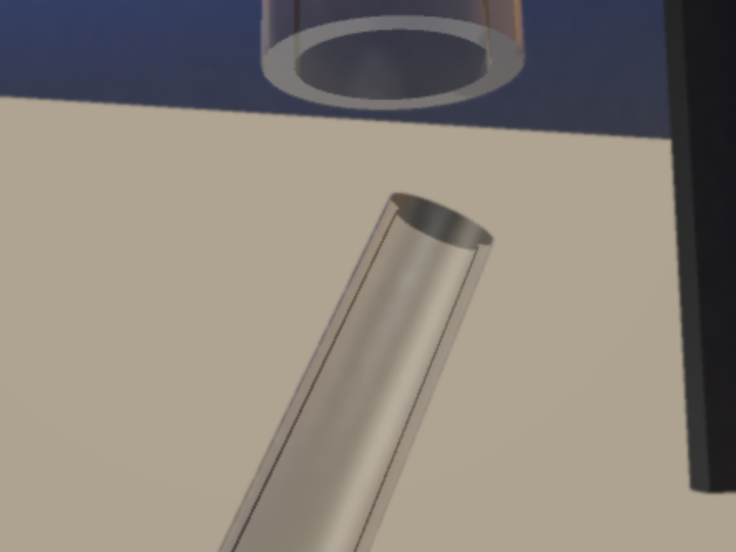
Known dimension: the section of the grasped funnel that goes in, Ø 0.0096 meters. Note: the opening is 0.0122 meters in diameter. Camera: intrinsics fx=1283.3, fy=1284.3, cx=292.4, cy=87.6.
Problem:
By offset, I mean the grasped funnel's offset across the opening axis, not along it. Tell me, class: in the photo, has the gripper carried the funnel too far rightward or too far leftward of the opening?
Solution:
It has carried it too far rightward.
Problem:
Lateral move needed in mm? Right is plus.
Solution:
-2.8 mm
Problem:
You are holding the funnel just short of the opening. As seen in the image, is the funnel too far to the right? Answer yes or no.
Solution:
Yes
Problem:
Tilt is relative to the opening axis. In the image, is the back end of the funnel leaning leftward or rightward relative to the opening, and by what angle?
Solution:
Leftward, 25°
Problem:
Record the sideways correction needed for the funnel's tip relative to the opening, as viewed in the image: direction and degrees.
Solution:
Left, 25°
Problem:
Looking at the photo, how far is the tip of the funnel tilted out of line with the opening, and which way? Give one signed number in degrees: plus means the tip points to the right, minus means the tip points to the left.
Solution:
25°
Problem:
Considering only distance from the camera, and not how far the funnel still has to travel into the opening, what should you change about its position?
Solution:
Move it closer to the camera
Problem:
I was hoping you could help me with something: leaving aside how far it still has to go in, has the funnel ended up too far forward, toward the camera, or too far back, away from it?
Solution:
back
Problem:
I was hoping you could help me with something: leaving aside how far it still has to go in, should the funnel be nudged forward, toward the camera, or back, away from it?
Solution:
forward
